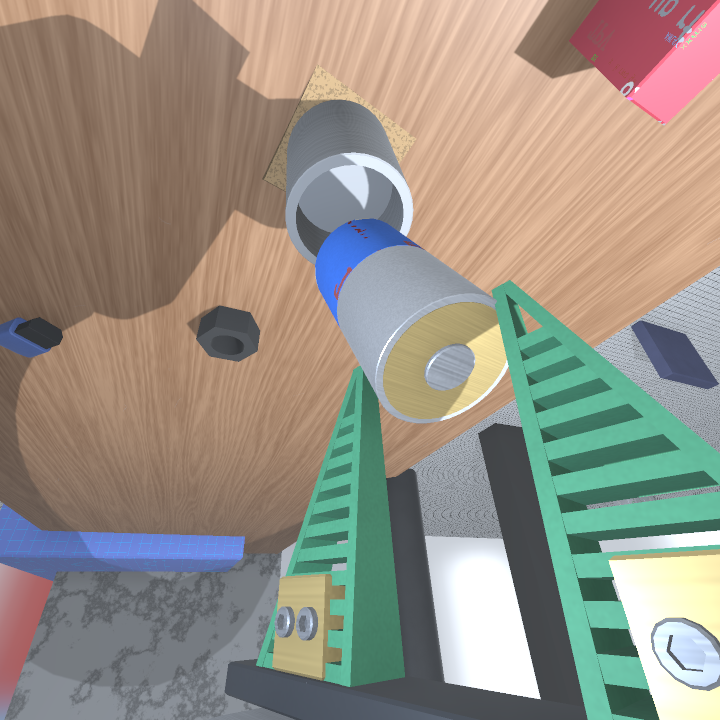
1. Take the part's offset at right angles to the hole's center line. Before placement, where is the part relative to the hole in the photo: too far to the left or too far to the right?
It's too far to the right.
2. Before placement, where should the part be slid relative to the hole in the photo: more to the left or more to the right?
It should be slid more to the left.
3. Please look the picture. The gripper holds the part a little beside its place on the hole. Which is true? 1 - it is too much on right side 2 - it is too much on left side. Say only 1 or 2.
1
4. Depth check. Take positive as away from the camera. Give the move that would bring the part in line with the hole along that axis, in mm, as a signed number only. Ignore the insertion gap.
-13
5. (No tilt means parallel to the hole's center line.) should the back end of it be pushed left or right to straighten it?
left
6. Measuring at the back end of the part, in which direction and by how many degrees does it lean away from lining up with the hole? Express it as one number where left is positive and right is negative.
-13°
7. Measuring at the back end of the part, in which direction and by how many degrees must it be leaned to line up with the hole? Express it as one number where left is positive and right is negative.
+13°
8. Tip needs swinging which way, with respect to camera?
Toward the camera.
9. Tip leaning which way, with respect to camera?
Away from the camera.
